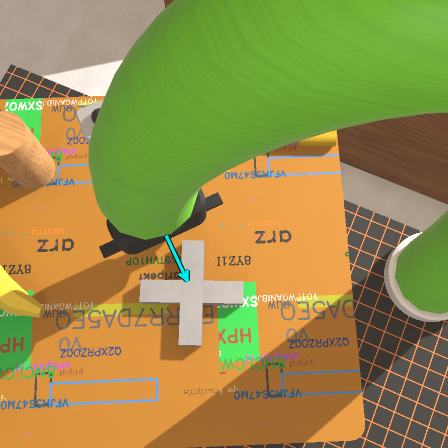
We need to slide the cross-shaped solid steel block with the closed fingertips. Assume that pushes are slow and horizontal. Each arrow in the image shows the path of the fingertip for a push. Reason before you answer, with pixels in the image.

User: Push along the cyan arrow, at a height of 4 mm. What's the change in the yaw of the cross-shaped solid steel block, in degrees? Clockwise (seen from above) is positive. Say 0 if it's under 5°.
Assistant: Center of mass: (191, 292)
Path: (166, 236) to (186, 279)
Looking along the push, its line passes 1 mm left of the center of mass.
The fingertip meets that side 63° from head-on, so it slides along it, and the force ends up left of the center of mass.
That turns it clockwise.
Answer: 11
